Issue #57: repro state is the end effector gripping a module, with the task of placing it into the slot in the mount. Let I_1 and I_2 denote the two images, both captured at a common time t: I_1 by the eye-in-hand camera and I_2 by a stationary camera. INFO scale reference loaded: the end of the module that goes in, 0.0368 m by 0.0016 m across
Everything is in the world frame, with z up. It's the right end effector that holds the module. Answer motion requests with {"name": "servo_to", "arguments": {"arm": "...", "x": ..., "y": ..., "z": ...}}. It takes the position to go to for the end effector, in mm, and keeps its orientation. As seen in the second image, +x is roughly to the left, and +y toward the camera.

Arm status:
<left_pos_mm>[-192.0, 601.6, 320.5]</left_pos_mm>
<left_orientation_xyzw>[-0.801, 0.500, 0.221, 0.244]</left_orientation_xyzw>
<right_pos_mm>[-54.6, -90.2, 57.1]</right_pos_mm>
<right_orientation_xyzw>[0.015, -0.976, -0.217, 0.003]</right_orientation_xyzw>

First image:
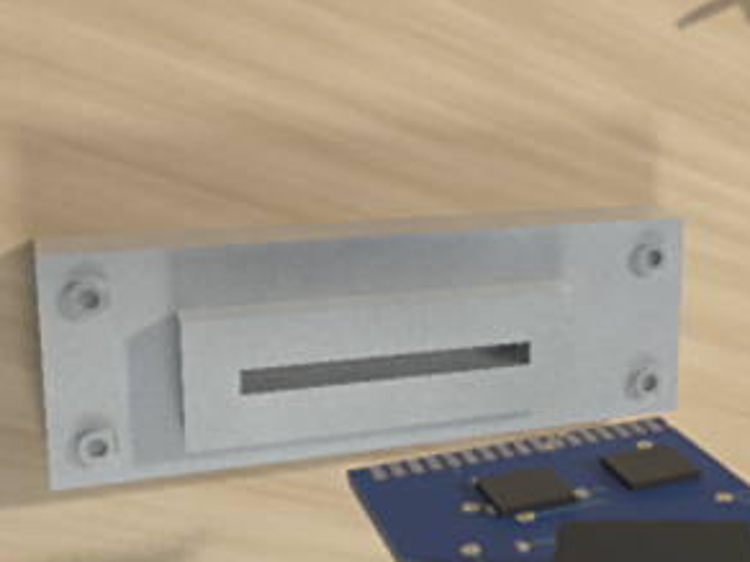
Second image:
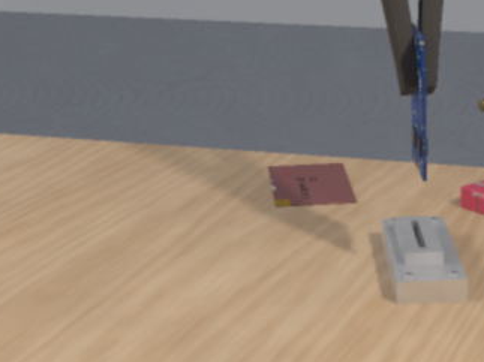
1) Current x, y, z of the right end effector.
[-54.6, -90.2, 57.1]
